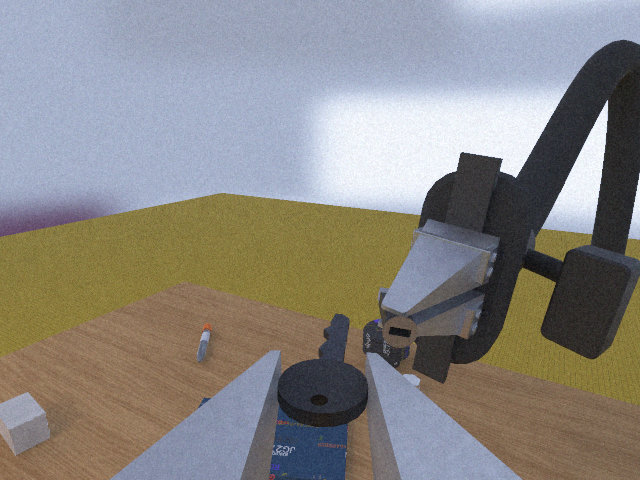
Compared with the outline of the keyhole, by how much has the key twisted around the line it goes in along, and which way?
Anticlockwise, 8°.

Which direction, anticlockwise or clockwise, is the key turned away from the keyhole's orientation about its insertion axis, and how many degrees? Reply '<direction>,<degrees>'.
anticlockwise,8

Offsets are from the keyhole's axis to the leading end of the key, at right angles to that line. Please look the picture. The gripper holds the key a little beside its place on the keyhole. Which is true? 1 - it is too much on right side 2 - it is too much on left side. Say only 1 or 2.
2

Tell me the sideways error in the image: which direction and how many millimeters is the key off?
Left, 21.4 mm

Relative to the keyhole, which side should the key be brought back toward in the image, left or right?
Right

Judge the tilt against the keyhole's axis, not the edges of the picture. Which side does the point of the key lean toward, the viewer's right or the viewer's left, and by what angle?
The viewer's right, 4°

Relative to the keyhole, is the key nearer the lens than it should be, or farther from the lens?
Nearer

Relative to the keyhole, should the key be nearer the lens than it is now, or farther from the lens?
Farther

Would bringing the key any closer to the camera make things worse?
Yes
